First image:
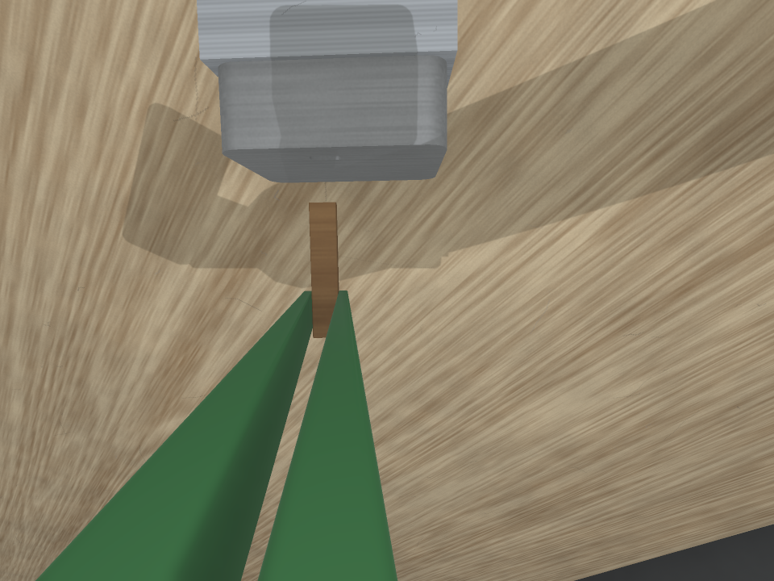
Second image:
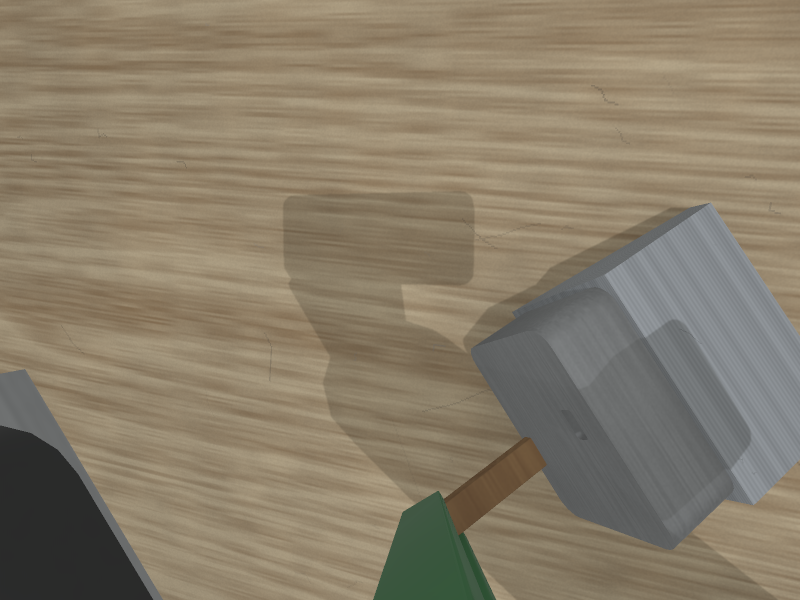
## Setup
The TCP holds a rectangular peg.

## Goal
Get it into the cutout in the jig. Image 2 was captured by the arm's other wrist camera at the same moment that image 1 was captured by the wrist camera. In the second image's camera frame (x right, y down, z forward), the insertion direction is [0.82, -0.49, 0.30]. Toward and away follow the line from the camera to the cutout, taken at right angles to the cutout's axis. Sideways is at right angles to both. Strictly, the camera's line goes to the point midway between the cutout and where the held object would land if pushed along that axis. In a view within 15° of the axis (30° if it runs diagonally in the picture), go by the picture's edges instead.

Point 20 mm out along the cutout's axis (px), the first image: [327, 224]
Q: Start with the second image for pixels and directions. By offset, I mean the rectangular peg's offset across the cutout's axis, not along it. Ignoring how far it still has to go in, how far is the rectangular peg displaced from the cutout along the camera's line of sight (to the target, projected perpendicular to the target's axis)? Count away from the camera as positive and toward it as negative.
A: -0.8 mm
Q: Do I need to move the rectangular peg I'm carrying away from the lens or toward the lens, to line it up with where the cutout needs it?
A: I need to move it away from the lens.
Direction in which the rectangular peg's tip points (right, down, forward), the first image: [-0.02, -1.00, -0.09]
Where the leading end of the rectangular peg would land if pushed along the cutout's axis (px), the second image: [573, 421]
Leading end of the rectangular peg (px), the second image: [535, 450]
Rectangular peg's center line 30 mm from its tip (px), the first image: [325, 300]
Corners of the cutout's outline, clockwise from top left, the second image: [560, 409], [569, 409], [589, 440], [578, 439]
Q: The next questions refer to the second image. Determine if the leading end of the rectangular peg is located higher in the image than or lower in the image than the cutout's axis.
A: Higher
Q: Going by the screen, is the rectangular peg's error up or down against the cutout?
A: The error is up on the screen.
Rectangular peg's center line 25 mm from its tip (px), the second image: [460, 509]
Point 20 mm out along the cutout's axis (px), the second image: [518, 468]
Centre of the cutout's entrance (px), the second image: [574, 424]
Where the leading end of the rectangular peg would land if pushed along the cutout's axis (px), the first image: [321, 157]
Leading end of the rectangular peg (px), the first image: [322, 203]
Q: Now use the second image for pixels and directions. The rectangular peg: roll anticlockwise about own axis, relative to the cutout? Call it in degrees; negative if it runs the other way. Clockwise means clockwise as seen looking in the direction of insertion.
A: -3.1
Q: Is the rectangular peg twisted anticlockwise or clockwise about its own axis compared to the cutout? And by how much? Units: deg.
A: Clockwise, 3.1°
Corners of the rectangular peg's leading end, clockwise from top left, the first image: [308, 202], [335, 202], [336, 203], [310, 204]
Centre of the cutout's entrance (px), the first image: [325, 158]
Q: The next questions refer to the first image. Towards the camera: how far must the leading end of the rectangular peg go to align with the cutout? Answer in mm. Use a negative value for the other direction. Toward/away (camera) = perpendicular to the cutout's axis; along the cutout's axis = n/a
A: -0.3
